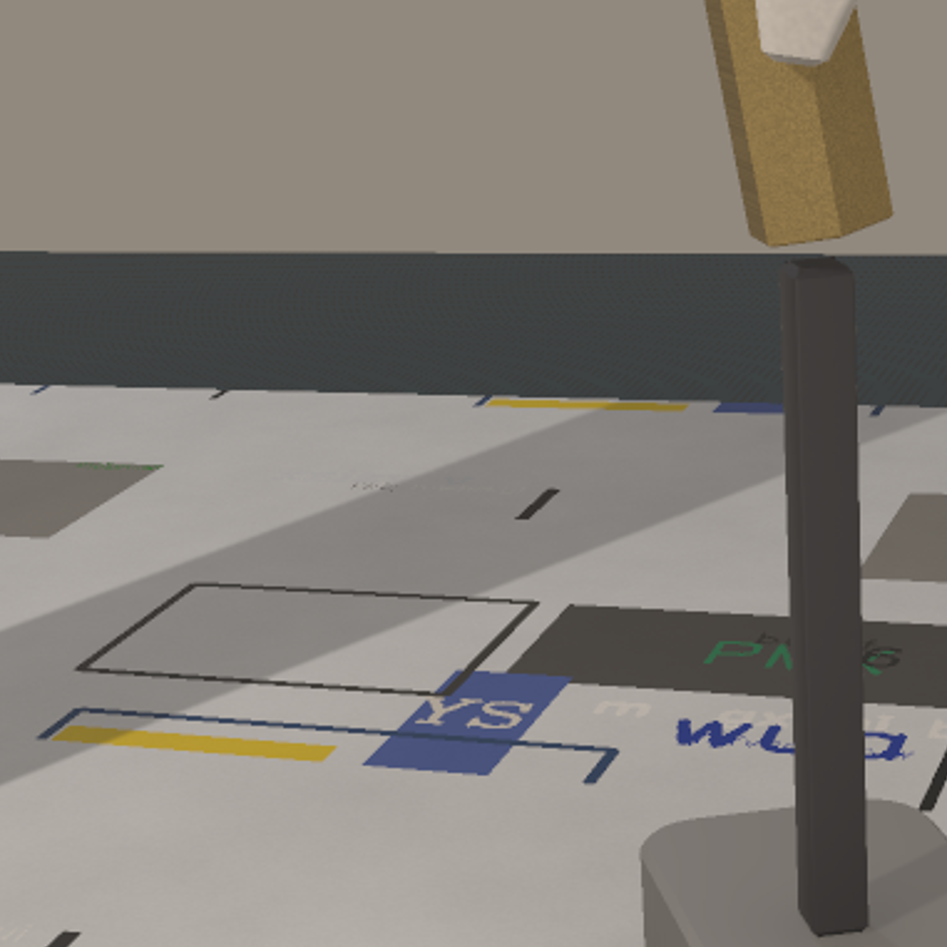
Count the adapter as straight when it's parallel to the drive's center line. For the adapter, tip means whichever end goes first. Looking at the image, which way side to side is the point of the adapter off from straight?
Right

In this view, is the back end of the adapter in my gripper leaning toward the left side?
Yes

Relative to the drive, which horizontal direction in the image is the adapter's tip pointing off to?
Right
